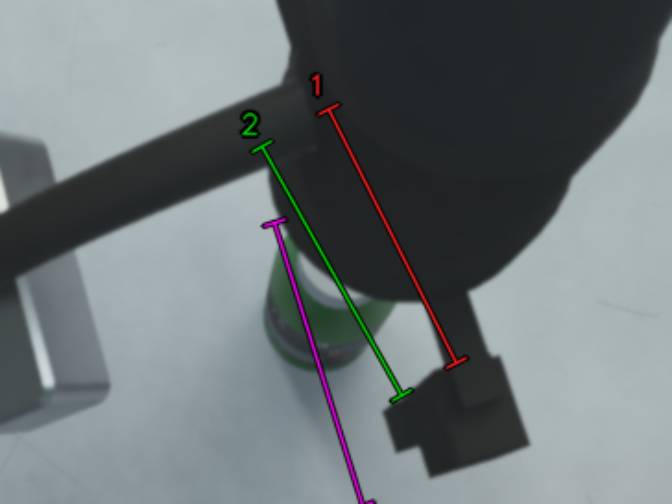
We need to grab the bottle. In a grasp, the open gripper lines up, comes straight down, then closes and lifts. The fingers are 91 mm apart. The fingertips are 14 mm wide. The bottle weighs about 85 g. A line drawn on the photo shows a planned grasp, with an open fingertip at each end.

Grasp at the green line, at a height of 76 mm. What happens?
It's held firmly, and lifts cleanly.
